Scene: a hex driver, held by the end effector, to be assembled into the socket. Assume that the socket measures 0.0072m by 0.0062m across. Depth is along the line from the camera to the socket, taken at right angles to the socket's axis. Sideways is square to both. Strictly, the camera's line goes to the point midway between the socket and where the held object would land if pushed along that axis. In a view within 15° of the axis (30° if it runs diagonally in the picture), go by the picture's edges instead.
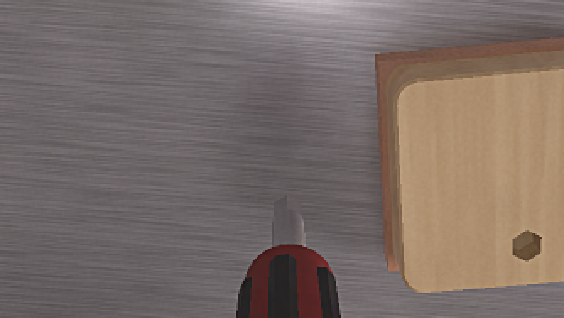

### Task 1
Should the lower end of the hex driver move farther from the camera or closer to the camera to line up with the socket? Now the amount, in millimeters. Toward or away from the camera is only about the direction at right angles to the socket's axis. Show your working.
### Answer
Tip at [287, 208], socket at [526, 246]
Gap along the axis ≈ 3.3 mm
Pushed straight in, it lands at [287, 204]
Its miss has a component of 124.8 px closer to the camera
Scale that way ≈ 4.44 px/mm
Offset = 124.8 / 4.44 = 28.1 mm
=> farther, 28.1 mm
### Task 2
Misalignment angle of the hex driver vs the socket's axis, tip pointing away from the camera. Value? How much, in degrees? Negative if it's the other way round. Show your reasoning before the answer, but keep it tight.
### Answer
If it were straight, the hex driver would be seen about 18° from end-on
It's seen about 18° from end-on
Its rear end leans 18 - 18 = 0°
=> 0
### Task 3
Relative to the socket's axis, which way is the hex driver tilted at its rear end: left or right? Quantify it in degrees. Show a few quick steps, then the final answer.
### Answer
Tip at [287, 208]
50 mm back along its center line: [290, 303]
If it were straight, that would be at [290, 303]
The difference has a component of 0.4 px left
At about 6.16 px/mm, that's 0.4 / 6.16 = 0.1 mm
Its rear end leans asin(0.1 / 50) = 0° that way
=> 0°
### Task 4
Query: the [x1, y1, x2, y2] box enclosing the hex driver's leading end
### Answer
[274, 195, 300, 222]
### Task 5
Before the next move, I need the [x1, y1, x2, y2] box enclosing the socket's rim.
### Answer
[512, 231, 541, 260]
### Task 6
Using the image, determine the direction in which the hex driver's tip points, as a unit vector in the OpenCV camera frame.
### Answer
[0.01, -0.36, 0.93]
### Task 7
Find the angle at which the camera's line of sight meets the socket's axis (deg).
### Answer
24°
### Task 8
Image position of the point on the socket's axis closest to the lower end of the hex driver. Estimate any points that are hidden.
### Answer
[530, 251]
